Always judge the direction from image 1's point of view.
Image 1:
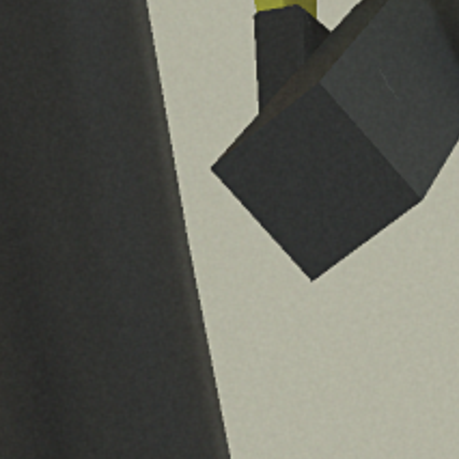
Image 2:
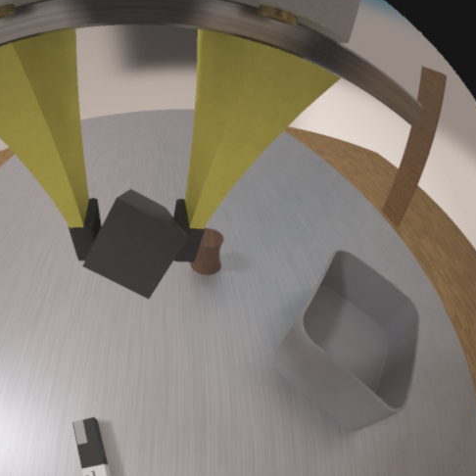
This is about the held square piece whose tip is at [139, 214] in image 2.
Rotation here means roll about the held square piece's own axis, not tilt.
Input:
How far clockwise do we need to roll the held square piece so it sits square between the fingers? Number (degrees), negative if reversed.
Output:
28
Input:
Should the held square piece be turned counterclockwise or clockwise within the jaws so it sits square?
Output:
clockwise
